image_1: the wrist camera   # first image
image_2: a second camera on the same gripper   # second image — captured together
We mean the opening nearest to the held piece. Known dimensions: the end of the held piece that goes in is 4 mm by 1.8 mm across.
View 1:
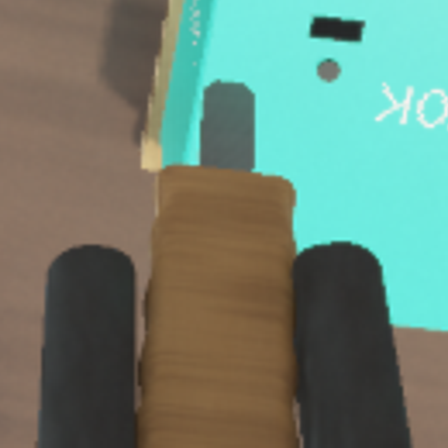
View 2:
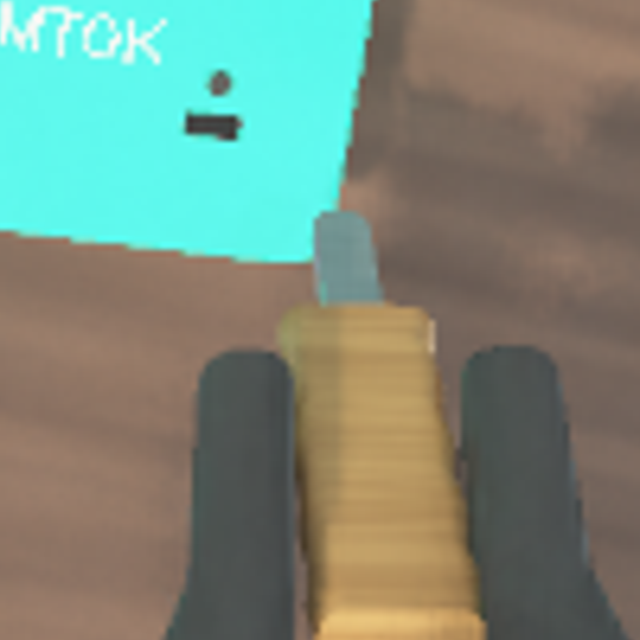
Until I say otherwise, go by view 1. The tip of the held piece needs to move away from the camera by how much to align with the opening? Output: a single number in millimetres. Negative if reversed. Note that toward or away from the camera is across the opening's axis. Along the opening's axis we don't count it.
2.5

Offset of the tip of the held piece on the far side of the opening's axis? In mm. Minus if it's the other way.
-2.5

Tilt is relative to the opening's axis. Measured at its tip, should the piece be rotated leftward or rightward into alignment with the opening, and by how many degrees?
Leftward, 4°

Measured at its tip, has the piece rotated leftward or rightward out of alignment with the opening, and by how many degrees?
Rightward, 4°

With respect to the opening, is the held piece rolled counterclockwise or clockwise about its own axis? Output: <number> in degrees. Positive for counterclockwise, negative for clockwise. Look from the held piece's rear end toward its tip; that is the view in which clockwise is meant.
3

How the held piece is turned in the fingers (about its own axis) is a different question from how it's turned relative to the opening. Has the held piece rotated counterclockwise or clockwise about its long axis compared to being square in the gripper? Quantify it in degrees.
6° clockwise

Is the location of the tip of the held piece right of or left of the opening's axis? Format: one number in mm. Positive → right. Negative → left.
-9.1

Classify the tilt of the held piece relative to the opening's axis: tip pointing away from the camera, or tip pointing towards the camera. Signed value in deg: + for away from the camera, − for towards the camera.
1
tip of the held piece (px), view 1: (228, 86)
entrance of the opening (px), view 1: (336, 29)
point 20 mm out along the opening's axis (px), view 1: (362, 188)
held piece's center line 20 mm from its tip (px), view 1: (222, 263)
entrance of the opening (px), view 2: (212, 126)
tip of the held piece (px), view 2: (337, 215)
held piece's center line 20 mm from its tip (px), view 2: (366, 405)
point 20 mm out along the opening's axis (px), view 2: (203, 294)
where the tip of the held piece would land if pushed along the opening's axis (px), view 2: (334, 140)
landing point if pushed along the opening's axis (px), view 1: (223, 16)

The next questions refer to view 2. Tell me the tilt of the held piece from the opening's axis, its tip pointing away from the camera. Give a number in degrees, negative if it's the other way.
0

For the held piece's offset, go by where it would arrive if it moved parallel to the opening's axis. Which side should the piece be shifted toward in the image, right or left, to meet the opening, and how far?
Left, 9.4 mm

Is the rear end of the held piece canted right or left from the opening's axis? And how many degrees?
4° right

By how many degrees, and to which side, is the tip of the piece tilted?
4° to the left
